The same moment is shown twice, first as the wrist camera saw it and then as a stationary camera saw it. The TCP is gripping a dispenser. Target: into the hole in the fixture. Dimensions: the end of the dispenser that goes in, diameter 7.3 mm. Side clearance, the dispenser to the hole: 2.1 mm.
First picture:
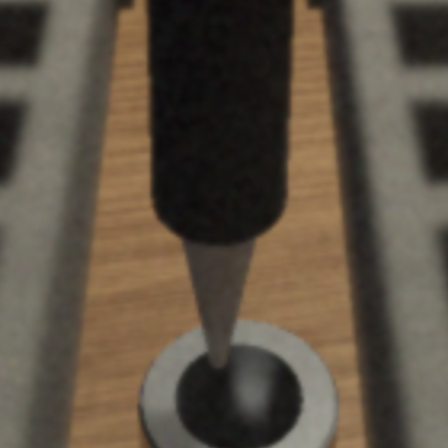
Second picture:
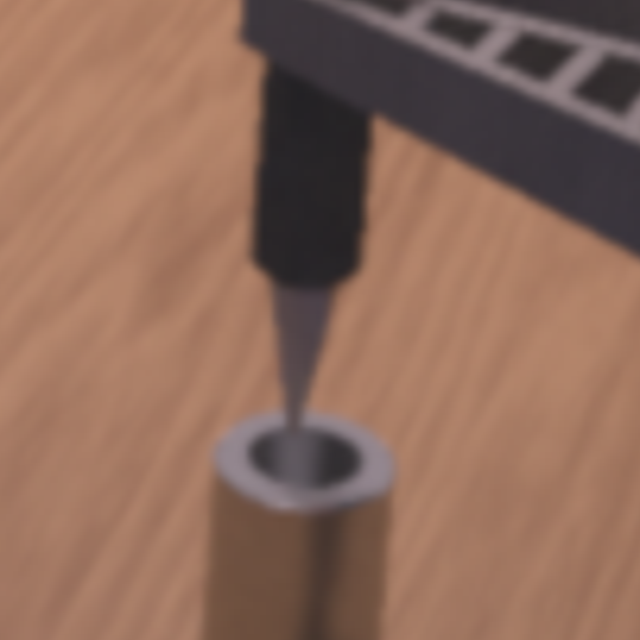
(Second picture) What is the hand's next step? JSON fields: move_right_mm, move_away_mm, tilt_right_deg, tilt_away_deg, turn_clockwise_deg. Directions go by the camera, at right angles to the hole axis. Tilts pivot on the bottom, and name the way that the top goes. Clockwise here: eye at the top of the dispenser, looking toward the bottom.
{"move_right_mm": 1.4, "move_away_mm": 1.5, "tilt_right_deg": 0, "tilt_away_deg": 0, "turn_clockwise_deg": 0}

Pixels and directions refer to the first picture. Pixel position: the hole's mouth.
(239, 396)

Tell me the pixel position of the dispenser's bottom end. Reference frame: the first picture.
(218, 361)

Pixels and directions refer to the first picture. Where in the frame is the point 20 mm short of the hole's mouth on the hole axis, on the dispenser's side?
(243, 228)

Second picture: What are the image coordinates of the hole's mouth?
(305, 457)

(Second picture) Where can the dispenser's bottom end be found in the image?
(292, 431)

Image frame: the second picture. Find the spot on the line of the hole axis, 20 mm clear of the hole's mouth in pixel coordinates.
(319, 278)

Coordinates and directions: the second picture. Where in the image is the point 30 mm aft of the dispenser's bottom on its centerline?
(313, 159)

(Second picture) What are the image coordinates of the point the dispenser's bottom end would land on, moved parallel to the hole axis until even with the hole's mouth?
(290, 463)

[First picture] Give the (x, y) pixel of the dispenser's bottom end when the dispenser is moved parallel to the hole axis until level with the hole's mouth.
(217, 390)

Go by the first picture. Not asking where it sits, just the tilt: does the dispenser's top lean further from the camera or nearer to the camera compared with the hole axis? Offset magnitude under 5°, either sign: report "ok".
ok
